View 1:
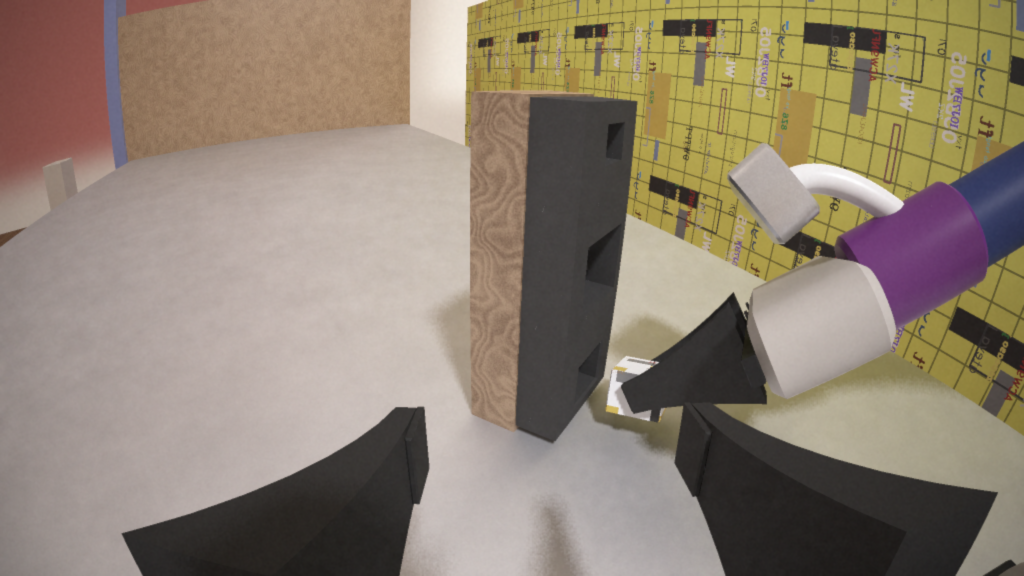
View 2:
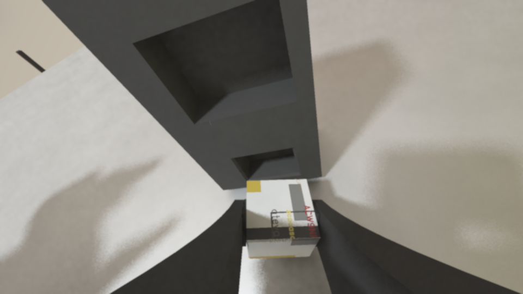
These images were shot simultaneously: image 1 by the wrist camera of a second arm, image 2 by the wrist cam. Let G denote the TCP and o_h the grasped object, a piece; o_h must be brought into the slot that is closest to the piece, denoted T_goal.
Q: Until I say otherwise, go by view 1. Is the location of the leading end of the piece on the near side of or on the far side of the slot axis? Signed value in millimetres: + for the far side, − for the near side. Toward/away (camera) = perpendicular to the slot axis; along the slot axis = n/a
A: 3.7

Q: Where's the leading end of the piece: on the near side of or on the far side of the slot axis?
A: Far side

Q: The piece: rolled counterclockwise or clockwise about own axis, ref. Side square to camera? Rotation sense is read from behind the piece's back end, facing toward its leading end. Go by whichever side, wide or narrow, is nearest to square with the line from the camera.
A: Counterclockwise

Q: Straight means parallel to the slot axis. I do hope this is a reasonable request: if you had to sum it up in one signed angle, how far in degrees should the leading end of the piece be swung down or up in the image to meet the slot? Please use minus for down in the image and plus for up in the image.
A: +6°

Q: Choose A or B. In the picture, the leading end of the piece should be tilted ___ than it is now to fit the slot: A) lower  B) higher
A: B

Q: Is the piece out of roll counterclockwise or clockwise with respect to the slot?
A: Clockwise
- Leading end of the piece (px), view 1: (615, 382)
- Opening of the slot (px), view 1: (589, 373)
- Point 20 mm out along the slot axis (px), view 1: (623, 385)
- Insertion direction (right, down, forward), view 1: [-0.86, -0.24, 0.45]
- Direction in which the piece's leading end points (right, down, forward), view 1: [-0.89, -0.14, 0.44]
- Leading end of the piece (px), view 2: (275, 191)
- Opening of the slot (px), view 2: (268, 167)
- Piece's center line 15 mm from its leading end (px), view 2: (278, 218)
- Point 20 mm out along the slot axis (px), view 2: (269, 200)
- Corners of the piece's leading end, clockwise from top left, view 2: (248, 180), (304, 178), (298, 200), (249, 202)
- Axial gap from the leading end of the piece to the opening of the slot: 14.6 mm
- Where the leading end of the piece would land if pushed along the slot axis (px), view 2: (273, 168)
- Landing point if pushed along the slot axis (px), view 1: (590, 374)

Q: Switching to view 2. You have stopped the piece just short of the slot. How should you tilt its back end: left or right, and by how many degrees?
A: Left, 2°

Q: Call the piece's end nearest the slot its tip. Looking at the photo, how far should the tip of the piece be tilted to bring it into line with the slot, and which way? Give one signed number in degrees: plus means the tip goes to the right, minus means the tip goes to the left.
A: 2°
